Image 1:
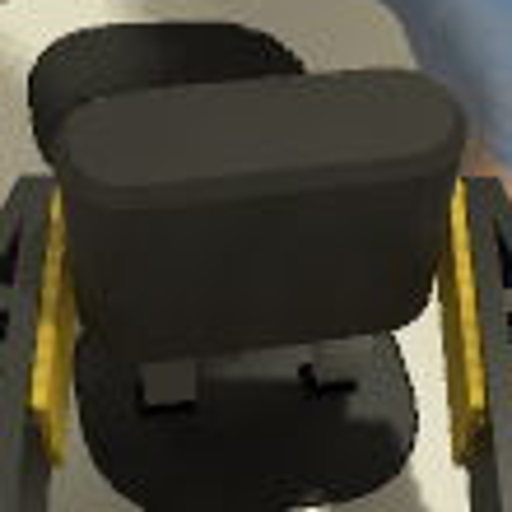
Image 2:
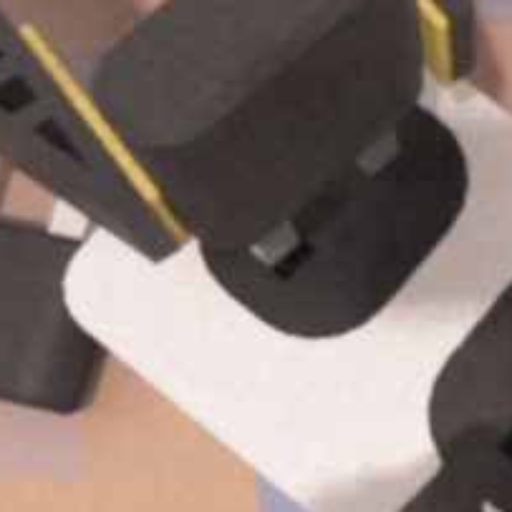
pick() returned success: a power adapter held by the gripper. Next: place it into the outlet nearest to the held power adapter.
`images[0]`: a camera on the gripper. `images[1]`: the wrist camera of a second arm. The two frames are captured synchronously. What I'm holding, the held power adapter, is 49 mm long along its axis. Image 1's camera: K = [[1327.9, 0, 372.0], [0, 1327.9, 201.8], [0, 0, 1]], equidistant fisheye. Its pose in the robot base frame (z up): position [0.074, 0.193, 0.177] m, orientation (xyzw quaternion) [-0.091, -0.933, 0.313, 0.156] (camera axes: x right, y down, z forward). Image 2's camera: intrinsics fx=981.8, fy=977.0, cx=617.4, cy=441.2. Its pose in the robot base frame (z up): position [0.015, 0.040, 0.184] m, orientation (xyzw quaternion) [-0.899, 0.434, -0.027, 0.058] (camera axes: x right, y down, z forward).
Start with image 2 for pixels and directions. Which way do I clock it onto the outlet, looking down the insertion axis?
Counterclockwise
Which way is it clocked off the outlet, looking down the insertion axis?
Clockwise
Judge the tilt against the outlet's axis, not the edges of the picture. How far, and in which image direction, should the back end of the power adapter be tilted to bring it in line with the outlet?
6° to the left
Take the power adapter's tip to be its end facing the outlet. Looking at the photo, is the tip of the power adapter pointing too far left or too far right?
It's pointing too far left.
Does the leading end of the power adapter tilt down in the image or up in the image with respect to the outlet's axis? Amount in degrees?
5° down
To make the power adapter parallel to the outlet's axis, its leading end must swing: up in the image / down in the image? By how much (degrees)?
5° up
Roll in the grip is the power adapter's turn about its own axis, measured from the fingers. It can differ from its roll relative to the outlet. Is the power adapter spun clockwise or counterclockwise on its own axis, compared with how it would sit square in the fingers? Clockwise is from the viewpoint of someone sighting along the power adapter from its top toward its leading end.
counterclockwise
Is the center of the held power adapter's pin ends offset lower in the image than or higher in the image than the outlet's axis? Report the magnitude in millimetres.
0.4 mm lower
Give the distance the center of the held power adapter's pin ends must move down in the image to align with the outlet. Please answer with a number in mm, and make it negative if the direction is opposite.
-0.4
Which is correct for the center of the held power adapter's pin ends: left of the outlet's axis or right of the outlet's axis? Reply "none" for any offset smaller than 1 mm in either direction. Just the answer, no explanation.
none
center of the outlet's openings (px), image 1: [247, 388]
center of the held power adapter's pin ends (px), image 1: [253, 380]
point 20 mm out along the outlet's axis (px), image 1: [274, 303]
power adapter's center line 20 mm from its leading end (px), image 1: [256, 292]
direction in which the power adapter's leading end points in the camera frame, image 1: [-0.09, 0.62, 0.78]
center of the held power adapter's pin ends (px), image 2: [327, 201]
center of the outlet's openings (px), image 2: [333, 204]
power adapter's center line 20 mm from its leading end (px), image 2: [302, 137]
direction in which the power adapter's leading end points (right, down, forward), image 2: [-0.11, 0.22, 0.97]
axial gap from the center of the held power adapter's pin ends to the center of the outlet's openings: 2.1 mm
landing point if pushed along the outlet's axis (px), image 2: [331, 206]
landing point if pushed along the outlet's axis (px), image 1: [251, 388]
